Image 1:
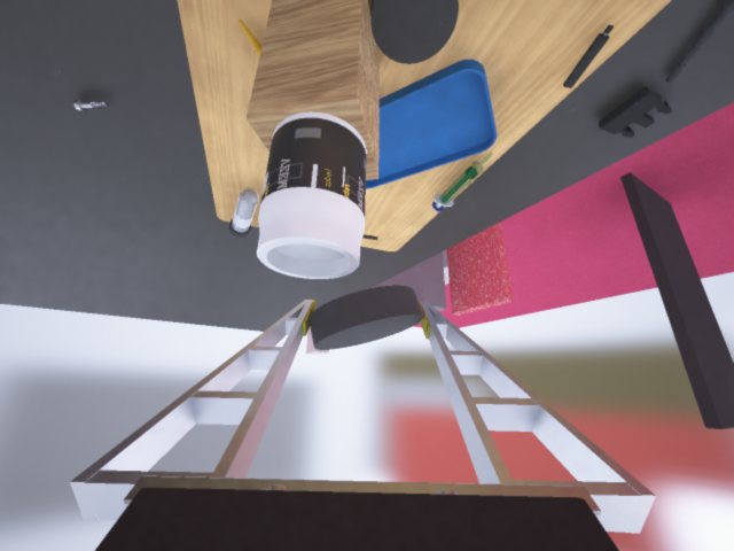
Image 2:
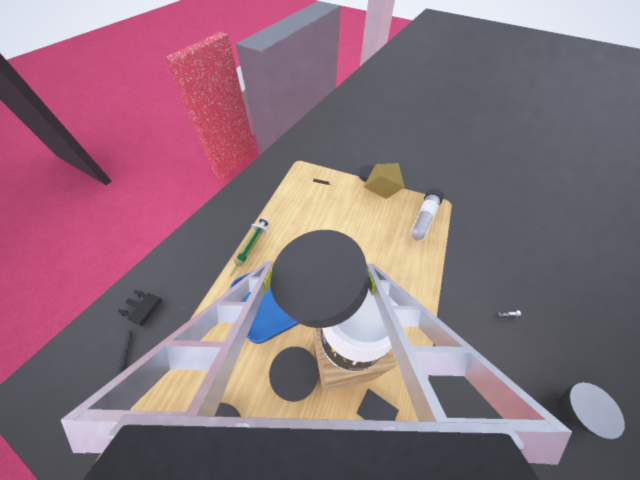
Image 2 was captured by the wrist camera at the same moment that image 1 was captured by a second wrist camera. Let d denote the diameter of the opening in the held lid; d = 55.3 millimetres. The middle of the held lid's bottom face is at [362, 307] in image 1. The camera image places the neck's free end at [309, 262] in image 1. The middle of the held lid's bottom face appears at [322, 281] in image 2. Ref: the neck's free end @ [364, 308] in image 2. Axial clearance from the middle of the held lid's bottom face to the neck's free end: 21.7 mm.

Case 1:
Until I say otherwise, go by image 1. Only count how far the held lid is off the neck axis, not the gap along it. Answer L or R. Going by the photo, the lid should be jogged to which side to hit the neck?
L
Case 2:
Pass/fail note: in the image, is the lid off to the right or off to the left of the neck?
Off to the right
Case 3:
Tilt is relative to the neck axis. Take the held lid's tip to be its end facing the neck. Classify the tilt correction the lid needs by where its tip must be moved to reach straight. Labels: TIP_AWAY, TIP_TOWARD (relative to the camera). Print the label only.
TIP_TOWARD
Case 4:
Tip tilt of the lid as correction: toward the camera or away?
As correction, the tip should be tilted 2° toward the camera.
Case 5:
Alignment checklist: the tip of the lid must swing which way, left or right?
right
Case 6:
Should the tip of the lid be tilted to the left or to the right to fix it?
The tip should be tilted to the right.
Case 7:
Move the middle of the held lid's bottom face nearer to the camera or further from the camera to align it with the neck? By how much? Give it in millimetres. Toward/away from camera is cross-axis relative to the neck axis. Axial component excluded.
nearer, 6.5 mm
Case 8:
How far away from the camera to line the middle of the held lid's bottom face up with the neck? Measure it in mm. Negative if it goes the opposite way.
-6.5
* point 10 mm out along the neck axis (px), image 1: [307, 279]
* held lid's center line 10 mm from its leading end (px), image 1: [367, 324]
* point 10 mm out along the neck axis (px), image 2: [367, 303]
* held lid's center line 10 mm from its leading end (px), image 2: [318, 274]
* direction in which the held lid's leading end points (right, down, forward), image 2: [0.26, 0.54, 0.80]
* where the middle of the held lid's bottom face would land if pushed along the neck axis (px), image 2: [322, 294]
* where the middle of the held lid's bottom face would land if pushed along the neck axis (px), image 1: [363, 270]
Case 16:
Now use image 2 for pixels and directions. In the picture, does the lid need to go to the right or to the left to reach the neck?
It needs to go to the right.
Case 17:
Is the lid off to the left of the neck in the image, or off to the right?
It's off to the left.
